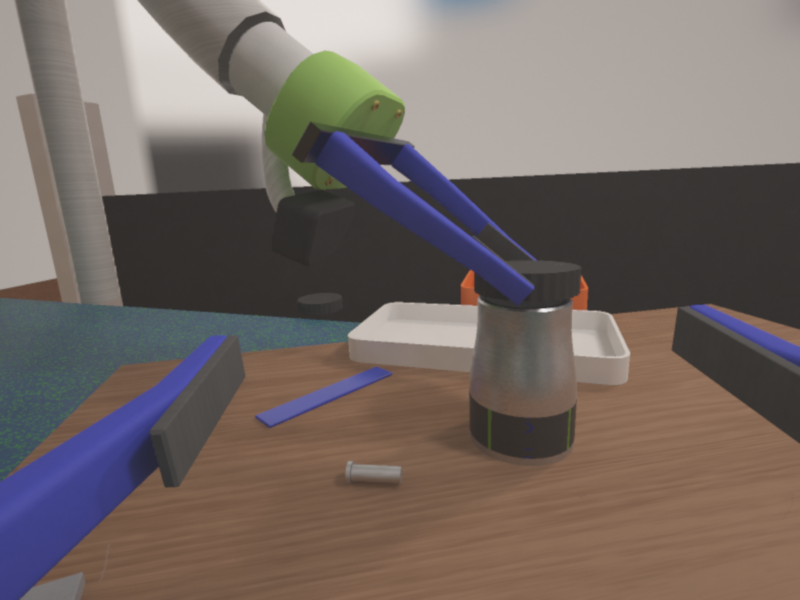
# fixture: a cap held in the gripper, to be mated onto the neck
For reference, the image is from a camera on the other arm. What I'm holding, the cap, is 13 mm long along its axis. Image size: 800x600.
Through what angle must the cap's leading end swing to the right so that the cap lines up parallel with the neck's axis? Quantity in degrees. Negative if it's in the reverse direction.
0
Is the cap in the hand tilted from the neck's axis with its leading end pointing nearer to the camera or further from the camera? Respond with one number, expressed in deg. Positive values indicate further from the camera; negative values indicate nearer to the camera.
-3
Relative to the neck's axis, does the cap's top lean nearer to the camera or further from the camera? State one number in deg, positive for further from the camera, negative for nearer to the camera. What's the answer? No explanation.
+3
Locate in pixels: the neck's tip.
(523, 297)
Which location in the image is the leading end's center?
(525, 291)
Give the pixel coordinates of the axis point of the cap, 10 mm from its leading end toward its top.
(525, 271)
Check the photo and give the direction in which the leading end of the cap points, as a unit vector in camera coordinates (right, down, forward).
[0.04, 0.98, 0.18]
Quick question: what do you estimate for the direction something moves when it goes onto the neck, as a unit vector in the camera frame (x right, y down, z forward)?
[0.05, 0.97, 0.24]
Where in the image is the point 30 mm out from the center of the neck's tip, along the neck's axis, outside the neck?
(525, 237)
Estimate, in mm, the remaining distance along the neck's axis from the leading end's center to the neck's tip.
2.9 mm
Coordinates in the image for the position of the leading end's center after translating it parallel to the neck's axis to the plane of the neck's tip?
(525, 297)
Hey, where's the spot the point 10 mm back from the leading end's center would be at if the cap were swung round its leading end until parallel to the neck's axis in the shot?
(526, 271)
